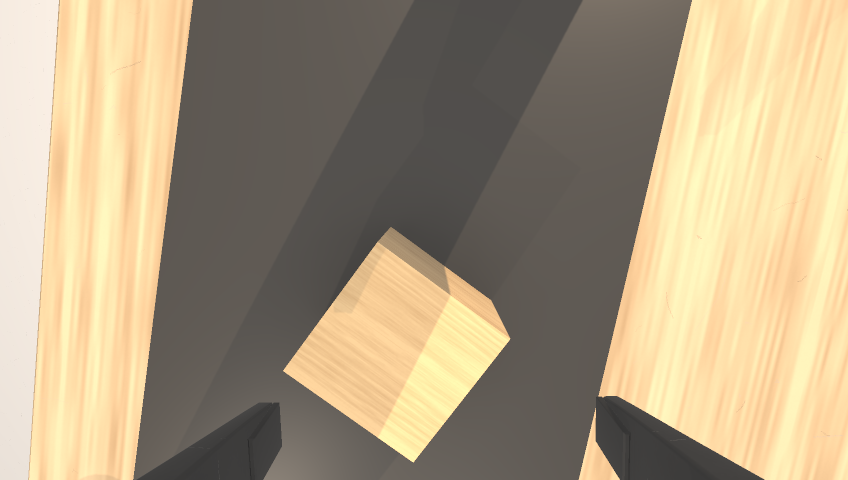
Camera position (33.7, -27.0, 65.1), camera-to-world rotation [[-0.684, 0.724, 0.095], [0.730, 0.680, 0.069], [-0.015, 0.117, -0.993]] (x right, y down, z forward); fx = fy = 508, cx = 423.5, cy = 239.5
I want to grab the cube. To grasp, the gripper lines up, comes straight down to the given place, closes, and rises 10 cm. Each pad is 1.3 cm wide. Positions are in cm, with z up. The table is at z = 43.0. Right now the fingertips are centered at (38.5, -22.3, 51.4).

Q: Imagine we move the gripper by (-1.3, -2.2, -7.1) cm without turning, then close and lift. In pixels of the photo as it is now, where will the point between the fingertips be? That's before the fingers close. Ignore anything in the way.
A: (419, 284)

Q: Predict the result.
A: It's held firmly, and lifts cleanly.
